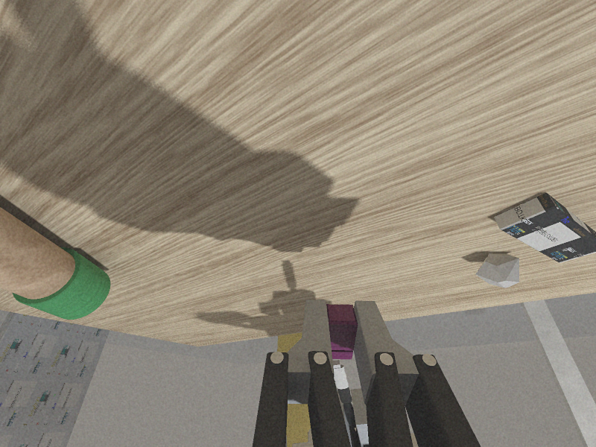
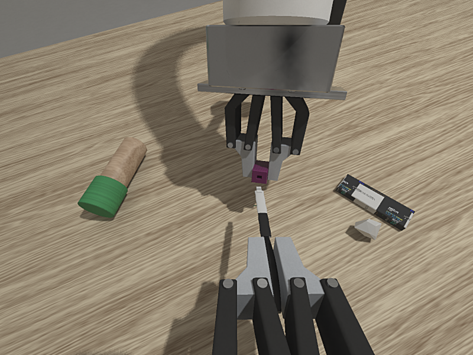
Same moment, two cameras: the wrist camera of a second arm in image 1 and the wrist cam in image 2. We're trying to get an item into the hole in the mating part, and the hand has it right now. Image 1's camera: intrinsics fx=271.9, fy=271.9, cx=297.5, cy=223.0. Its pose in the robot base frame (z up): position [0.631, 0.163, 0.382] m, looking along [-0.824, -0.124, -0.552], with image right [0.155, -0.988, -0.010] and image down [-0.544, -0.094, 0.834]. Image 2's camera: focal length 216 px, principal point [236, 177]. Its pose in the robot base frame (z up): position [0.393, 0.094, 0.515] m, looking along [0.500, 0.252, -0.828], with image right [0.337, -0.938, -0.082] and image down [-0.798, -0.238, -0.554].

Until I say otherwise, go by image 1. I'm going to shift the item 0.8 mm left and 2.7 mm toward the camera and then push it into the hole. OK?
No. Tilt the item's tail end 11.4 degrees left and 12.0 degrees toward the camera, pivoting on its tip. Then make that move, and slide it straight in.
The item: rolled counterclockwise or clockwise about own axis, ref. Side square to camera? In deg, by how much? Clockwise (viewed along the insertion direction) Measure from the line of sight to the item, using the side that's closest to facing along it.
Unclear from this view: somewhere between 8.0 degrees clockwise and 28.0 degrees counterclockwise. A closer look or another angle would help.
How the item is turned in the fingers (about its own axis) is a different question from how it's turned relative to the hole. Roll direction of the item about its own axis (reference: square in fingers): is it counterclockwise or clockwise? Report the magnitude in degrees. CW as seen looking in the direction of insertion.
Hard to tell from this view: somewhere between 6.0 degrees clockwise and 30.0 degrees counterclockwise. A closer look or another angle would help.
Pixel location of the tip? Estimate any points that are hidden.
[336, 362]
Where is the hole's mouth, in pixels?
[336, 348]
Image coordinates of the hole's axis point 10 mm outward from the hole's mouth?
[334, 362]
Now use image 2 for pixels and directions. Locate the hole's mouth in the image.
[259, 177]
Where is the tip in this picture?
[258, 187]
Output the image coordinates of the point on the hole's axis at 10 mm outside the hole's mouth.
[257, 182]
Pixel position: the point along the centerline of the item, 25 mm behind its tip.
[261, 209]
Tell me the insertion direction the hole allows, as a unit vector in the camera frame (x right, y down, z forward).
[0.22, -0.45, 0.87]
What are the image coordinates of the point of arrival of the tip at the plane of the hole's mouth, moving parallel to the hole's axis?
[260, 180]
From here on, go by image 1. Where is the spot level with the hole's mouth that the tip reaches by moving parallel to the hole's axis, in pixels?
[338, 344]
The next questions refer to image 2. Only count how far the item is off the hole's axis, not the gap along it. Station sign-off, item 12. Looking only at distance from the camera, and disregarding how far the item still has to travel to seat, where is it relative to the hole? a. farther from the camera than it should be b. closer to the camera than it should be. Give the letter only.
a
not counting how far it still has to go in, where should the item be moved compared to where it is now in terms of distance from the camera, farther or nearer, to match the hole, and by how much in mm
nearer, 2.1 mm
